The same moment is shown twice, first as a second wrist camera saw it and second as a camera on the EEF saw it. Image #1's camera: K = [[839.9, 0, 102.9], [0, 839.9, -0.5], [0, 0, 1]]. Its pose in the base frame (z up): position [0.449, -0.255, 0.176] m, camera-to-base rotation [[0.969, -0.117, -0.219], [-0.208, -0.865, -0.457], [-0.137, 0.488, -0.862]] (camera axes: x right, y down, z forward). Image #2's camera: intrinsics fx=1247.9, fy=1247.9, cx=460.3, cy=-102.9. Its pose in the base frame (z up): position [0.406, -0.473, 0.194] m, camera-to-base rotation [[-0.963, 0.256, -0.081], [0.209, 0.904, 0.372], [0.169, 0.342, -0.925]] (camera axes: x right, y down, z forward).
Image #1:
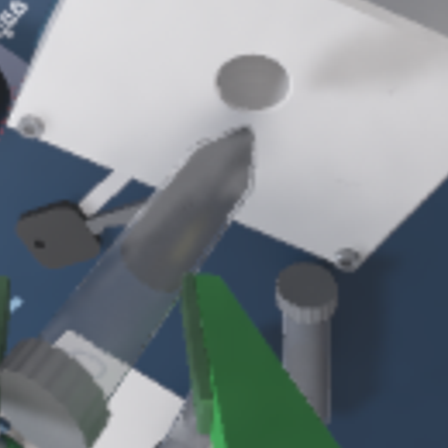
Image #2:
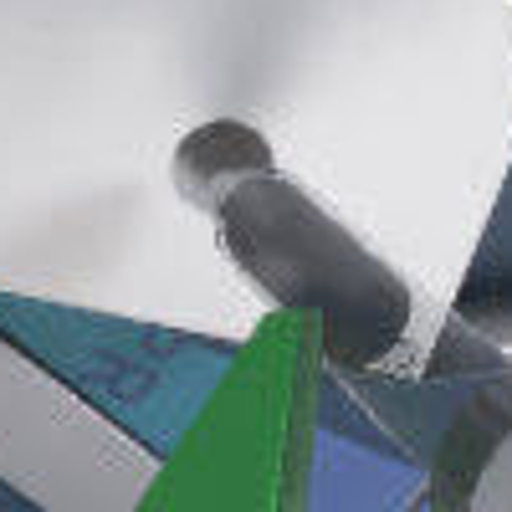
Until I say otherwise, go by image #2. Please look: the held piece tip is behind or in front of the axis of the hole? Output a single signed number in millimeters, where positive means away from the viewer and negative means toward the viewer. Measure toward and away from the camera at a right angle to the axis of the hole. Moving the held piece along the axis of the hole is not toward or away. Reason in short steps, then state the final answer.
Image #2: leading end at [223, 180], hole at [221, 169]
Image #1: leading end at [249, 131], hole at [253, 84]
Let g be the gap along the axis, d the offset away from image #2's camera, and s the offset to the right in image #2
s ≈ 0.1 mm
In image #2 it looks 1.7 mm out along the axis: 0.45 g + 0.89 d = 1.7
In image #1 it looks 10.2 mm out along the axis: 0.64 g - 0.77 d - 0.06 s = 10.2
Solving: g = 11.3 mm, d = -3.8 mm
Final answer: -3.8
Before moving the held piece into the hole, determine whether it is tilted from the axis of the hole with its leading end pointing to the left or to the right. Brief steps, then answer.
Leading end at [223, 180]
50 mm back along its center line: [399, 349]
If it were straight, that would be at [233, 386]
The difference has a component of 169.8 px to the right
At about 8.61 px/mm, that's 169.8 / 8.61 = 19.7 mm
Its back end leans asin(19.7 / 50) = 23° that way, so its leading end points to the left
Final answer: Left
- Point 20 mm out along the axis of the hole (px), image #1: [250, 146]
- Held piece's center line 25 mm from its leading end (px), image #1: [195, 203]
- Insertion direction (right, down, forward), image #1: [0.17, -0.56, 0.81]
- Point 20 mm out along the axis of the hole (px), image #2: [224, 232]
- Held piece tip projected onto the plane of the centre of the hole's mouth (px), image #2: [221, 147]
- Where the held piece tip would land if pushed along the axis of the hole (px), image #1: [251, 97]
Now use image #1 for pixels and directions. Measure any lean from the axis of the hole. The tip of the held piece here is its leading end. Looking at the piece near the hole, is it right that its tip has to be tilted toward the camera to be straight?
Yes
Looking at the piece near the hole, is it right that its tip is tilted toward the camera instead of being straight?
No
